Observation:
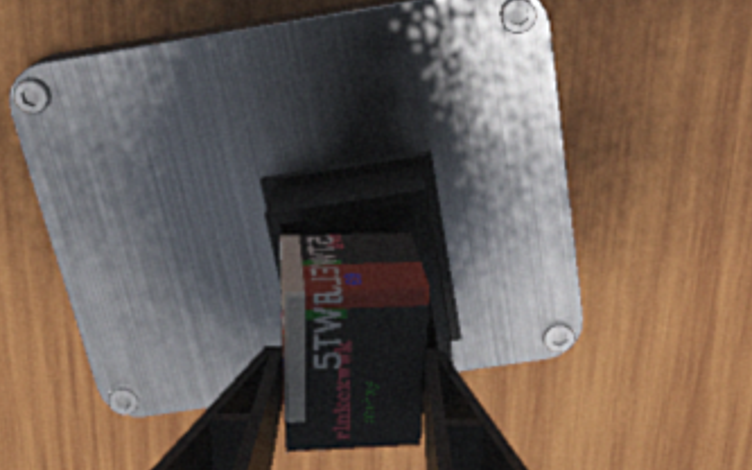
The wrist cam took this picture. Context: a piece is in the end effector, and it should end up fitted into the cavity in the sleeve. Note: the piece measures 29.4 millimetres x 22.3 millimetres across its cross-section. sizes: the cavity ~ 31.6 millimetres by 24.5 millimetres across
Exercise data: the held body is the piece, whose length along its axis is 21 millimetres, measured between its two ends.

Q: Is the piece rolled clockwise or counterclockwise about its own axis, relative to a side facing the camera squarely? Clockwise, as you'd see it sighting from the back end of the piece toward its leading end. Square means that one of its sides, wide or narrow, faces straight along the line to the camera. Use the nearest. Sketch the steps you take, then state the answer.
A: Across its leading end, its midline runs from (284, 310) to (403, 306)
Square to the camera, that would run from (285, 319) to (403, 298)
So it's rolled about 9° clockwise
Final answer: clockwise
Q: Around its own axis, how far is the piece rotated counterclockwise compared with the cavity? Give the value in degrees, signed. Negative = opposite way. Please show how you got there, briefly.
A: Across its leading end, its midline runs from (284, 310) to (403, 306)
Matched to the cavity, that would run from (285, 321) to (403, 296)
So it's rolled about 11° clockwise
Final answer: -11
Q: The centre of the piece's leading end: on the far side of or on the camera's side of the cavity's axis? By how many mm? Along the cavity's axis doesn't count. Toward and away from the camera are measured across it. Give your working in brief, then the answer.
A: Leading end at (344, 308), cavity at (361, 291)
Gap along the axis ≈ 8.9 mm
Pushed straight in, it lands at (347, 286)
Its miss has a component of 4.1 px towards the camera
Scale that way ≈ 4.87 px/mm
Offset = 4.1 / 4.87 = 0.8 mm
Final answer: camera's side, 0.8 mm
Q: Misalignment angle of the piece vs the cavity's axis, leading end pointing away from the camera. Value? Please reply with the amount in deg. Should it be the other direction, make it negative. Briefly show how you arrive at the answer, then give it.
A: If it were straight, the piece would be seen about 28° from end-on
It's seen about 29° from end-on
Its back end leans 29 - 28 = 1° away from the camera, so its leading end points towards the camera
Final answer: -1
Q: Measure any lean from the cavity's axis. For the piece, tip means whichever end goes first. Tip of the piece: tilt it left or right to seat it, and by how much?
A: Right by 8°
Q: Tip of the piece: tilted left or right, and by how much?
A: Left by 8°
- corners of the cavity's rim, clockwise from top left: (279, 224), (413, 203), (440, 356), (313, 374)
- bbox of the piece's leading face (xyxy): [283, 234, 406, 379]
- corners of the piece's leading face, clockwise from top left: (283, 237), (406, 234), (401, 374), (285, 379)
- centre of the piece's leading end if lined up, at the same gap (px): (360, 314)
